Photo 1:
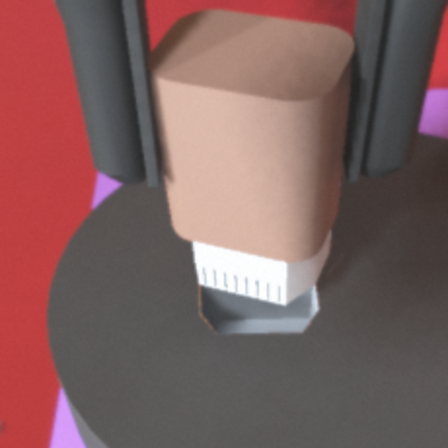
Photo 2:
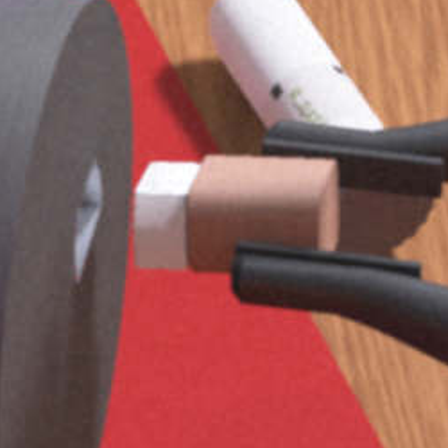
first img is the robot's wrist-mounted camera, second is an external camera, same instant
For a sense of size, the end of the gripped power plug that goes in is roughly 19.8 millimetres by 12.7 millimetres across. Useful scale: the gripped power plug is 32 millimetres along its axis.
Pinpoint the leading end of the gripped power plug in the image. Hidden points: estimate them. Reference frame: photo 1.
[256, 266]
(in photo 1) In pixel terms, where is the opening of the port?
[258, 305]
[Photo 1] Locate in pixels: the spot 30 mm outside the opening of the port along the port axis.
[262, 132]
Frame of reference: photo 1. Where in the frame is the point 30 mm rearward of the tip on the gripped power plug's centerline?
[250, 69]
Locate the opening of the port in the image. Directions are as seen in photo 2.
[87, 216]
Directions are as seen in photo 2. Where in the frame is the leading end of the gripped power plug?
[144, 211]
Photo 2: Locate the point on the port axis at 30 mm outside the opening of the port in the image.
[259, 236]
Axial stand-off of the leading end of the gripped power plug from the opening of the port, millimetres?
9.9 mm
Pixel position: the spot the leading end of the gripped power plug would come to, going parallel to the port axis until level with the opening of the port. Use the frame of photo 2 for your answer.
[87, 205]
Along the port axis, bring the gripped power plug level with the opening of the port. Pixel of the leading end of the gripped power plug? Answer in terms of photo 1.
[255, 314]
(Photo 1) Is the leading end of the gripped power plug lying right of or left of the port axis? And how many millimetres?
Left, 0.5 mm
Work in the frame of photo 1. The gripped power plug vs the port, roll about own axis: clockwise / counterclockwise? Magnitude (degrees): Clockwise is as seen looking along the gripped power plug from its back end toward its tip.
Clockwise, 22°
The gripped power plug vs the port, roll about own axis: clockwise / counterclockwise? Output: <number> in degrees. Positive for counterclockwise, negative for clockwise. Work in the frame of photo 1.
-22
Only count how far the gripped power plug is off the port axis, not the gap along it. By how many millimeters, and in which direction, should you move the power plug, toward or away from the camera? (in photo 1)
2.1 mm away from the camera
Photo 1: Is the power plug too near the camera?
Yes
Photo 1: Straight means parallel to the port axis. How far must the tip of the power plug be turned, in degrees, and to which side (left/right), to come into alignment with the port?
2 degrees, left
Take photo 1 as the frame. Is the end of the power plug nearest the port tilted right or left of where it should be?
right
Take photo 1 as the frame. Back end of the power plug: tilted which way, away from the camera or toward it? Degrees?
Toward the camera, 5°
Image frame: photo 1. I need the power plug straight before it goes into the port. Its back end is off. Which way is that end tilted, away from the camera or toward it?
Toward the camera.
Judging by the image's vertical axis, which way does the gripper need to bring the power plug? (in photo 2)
Down
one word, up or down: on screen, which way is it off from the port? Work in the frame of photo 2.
up
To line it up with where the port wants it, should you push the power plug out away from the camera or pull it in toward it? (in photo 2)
Push out
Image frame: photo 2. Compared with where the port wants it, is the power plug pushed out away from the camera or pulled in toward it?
Pulled in
